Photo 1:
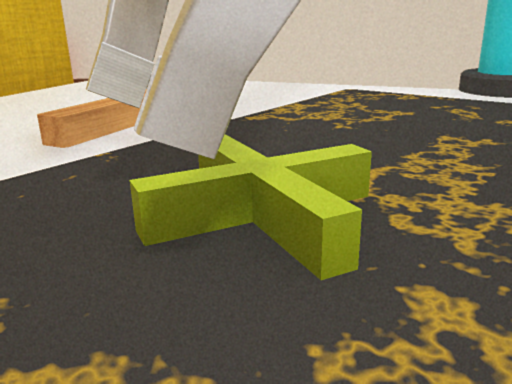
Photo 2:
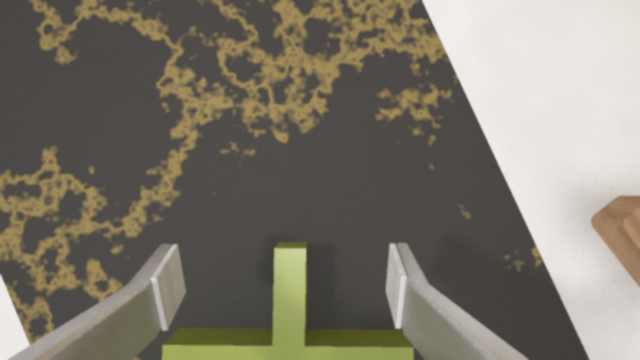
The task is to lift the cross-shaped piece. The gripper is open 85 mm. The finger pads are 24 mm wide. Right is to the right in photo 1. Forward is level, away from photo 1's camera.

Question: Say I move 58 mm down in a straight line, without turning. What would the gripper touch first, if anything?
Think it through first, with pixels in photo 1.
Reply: Path of the gripper's tip: [137, 116] to [152, 255]
Height above the table: 49 mm to -9 mm
After 45 mm, a finger hits the table at [221, 287].
Answer: The table
